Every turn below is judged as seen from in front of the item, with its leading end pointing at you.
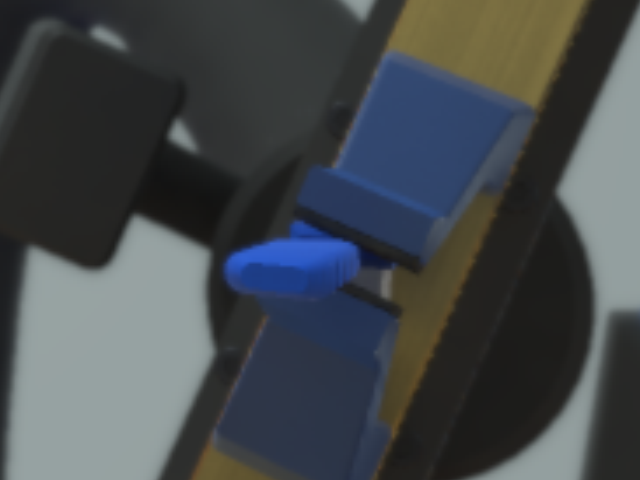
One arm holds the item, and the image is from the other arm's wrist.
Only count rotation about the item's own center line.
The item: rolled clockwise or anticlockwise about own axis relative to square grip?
Anticlockwise
